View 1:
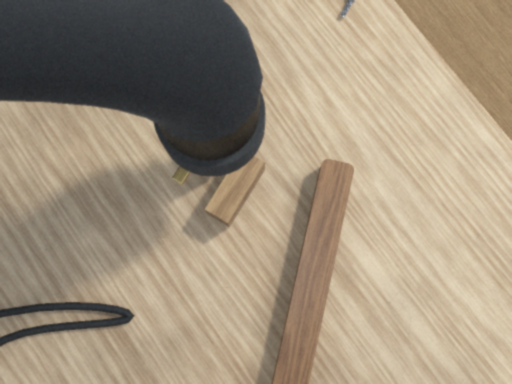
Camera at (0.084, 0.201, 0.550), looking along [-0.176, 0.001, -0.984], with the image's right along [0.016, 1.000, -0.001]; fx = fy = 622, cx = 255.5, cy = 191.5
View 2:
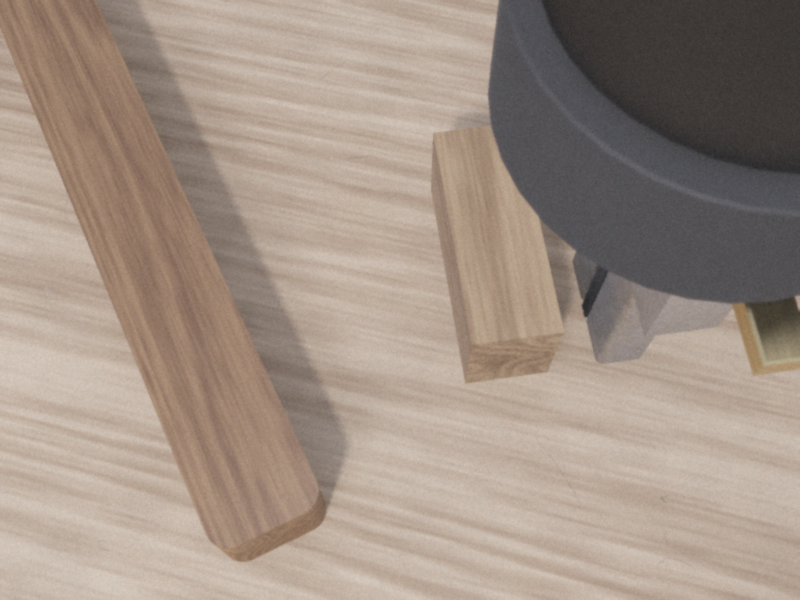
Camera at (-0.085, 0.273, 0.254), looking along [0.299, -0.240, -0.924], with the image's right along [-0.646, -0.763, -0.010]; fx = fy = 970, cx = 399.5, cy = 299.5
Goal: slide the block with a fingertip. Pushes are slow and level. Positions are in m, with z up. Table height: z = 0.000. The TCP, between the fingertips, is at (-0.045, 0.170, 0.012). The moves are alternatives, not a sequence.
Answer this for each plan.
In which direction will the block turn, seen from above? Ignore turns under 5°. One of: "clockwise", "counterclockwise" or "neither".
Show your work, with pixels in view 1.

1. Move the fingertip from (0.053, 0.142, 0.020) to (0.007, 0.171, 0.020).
Center of mass: (235, 189)
Path: (186, 266) to (220, 212)
The line of the push goes through the center of mass.
That leaves almost no lever to turn it.
Answer: neither

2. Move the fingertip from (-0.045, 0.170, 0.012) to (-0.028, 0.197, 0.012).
Center of mass: (235, 189)
Path: (220, 155) to (250, 173)
Looking along the push, its line passes 0.019 m left of the center of mass.
Pushing on the left turns it clockwise.
Answer: clockwise

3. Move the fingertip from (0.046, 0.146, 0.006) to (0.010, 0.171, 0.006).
Center of mass: (235, 189)
Path: (193, 259) to (221, 217)
Looking along the push, its line passes 0.002 m right of the center of mass.
That leaves almost no lever to turn it.
Answer: neither

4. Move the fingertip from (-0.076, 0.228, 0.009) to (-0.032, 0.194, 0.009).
Center of mass: (235, 189)
Path: (284, 122) to (246, 170)
Looking along the push, its line passes 0.004 m right of the center of mass.
That leaves almost no lever to turn it.
Answer: neither

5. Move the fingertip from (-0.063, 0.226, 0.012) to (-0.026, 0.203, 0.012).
Center of mass: (235, 189)
Path: (282, 135) to (257, 176)
Looking along the push, its line passes 0.010 m left of the center of mass.
Pushing on the left turns it clockwise.
Answer: clockwise

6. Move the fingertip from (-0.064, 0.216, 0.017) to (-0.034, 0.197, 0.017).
Center of mass: (235, 189)
Path: (271, 132) to (250, 166)
The line of the push goes through the center of mass.
That leaves almost no lever to turn it.
Answer: neither

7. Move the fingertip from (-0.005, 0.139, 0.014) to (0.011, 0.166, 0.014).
Center of mass: (235, 189)
Path: (184, 200) to (215, 217)
Looking along the push, its line passes 0.030 m right of the center of mass.
Pushing on the right turns it counterclockwise.
Answer: counterclockwise

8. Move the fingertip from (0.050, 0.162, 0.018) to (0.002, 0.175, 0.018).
Center of mass: (235, 189)
Path: (210, 263) to (226, 207)
Looking along the push, its line passes 0.004 m left of the center of mass.
That leaves almost no lever to turn it.
Answer: neither
